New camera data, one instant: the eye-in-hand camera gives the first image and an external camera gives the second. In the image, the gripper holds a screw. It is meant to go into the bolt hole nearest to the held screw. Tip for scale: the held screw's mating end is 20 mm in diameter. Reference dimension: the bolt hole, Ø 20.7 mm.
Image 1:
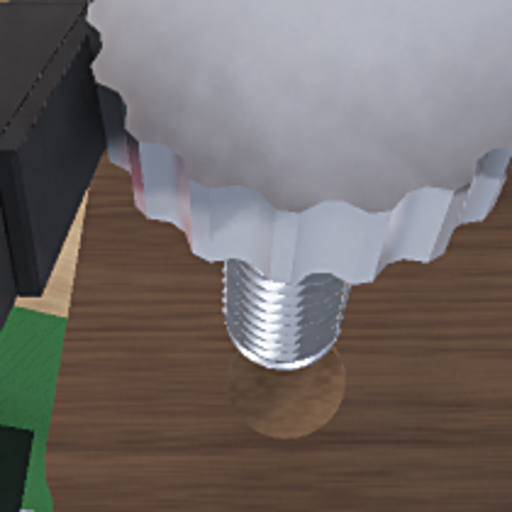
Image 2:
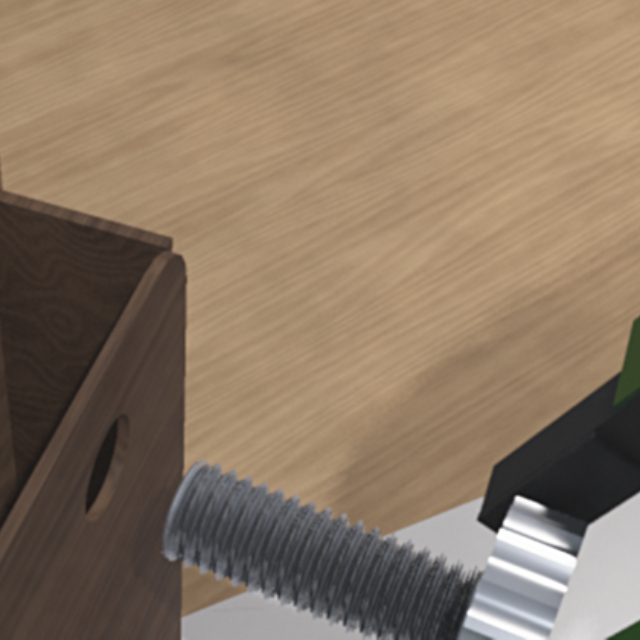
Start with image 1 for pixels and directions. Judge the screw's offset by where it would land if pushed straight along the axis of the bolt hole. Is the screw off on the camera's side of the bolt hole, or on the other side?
the other side

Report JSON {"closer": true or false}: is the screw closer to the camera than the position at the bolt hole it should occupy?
{"closer": false}

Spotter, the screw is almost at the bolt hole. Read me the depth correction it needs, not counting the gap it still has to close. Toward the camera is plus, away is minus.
+5.2 mm

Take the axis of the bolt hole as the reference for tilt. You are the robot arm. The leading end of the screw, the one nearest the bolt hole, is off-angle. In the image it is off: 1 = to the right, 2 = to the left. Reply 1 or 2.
2

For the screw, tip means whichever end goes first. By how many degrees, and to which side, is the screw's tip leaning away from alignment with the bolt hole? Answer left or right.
5 degrees, left

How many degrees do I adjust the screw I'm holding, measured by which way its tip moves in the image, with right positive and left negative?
5°
